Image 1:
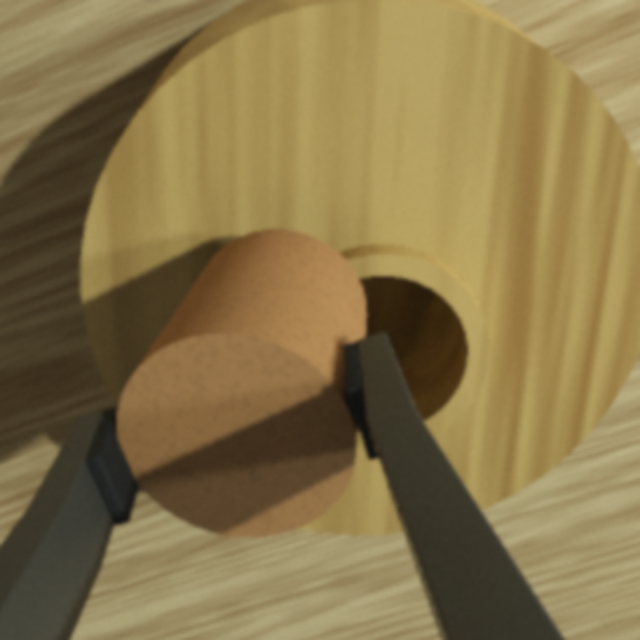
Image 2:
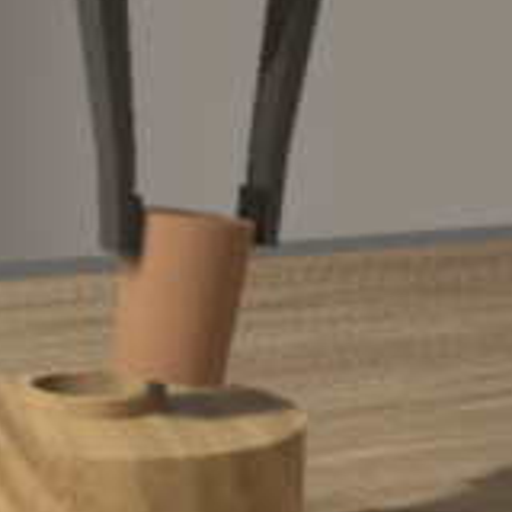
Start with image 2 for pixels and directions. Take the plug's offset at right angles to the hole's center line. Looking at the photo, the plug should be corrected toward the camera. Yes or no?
No

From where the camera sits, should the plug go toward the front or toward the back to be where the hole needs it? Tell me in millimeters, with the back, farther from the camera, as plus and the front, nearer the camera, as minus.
+8.4 mm

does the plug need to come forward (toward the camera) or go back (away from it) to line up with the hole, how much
back, 8.4 mm

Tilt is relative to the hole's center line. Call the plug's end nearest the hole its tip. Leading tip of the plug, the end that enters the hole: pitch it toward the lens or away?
Away

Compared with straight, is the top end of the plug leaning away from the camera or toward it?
Away

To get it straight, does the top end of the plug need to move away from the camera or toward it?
Toward

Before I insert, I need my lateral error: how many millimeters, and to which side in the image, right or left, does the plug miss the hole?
20.4 mm, right

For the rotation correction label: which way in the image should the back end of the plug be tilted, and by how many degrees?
Left, 7°

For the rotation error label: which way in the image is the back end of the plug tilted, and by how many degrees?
Right, 7°
